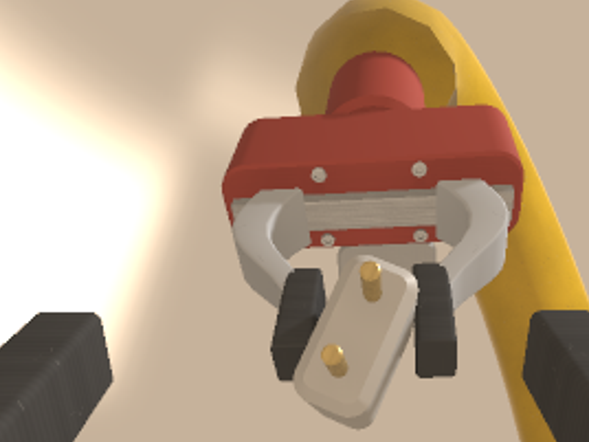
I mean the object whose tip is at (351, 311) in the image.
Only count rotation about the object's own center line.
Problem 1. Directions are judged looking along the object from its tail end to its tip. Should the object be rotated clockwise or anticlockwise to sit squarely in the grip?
clockwise
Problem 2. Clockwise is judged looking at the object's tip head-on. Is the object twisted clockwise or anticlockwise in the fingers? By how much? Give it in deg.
25° clockwise
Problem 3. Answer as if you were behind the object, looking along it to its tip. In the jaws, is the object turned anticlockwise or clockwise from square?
anticlockwise
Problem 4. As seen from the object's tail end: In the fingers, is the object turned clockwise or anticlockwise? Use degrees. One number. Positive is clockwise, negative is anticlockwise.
-25
